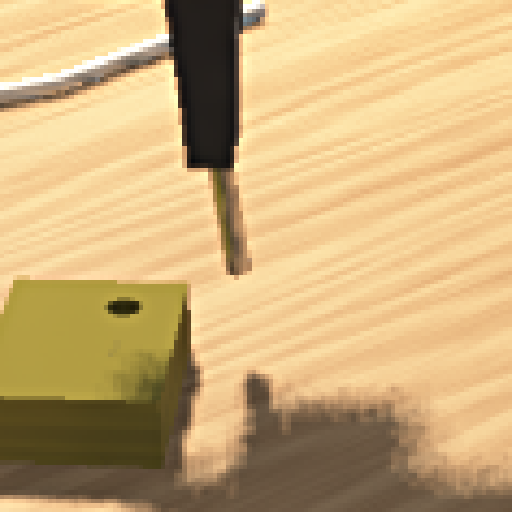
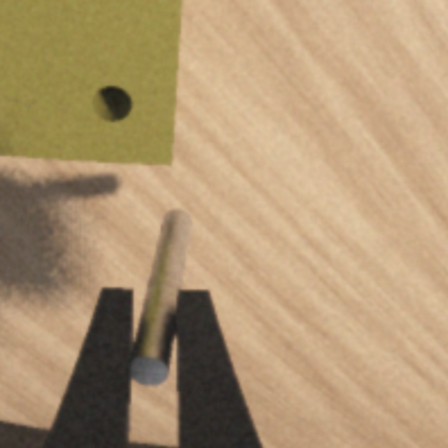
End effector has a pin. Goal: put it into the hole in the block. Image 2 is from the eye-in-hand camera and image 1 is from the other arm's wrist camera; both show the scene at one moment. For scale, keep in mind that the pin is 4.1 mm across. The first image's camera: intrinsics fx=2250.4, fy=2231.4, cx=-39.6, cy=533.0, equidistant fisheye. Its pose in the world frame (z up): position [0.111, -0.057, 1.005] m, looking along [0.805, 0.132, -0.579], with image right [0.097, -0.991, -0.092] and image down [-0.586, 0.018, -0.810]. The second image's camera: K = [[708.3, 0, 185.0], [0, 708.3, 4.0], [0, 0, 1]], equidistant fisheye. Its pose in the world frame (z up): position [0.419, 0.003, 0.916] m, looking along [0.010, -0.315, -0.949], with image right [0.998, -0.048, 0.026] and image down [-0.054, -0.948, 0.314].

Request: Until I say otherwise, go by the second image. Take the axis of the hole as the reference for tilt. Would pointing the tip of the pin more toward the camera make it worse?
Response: No

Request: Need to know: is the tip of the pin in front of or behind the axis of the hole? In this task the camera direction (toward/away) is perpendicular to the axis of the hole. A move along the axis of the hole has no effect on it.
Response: behind

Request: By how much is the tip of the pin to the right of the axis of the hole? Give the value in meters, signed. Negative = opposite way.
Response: 0.0095

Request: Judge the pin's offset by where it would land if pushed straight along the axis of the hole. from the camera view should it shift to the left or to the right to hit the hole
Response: to the left

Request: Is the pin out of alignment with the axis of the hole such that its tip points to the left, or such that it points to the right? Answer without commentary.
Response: right

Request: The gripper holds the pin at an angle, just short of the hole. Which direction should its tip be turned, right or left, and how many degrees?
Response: Left, 7 degrees

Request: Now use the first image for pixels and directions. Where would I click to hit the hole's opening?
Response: [123, 307]

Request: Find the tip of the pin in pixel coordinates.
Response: [238, 268]

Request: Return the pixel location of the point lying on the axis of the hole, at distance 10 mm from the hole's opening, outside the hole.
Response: [120, 250]

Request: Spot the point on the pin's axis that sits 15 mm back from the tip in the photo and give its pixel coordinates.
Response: [224, 189]

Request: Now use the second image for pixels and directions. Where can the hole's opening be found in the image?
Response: [112, 104]

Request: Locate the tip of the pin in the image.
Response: [177, 221]

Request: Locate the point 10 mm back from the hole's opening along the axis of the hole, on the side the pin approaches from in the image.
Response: [106, 141]

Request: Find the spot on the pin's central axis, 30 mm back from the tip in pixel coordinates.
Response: [150, 361]

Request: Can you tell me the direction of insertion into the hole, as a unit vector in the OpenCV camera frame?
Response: [-0.03, -0.31, 0.95]

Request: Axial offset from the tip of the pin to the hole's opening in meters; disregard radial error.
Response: 0.0021 m

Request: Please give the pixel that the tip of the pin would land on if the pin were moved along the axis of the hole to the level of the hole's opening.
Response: [177, 212]

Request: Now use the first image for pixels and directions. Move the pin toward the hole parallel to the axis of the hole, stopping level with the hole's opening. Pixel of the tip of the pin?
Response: [239, 280]

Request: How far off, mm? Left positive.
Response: -18.0 mm
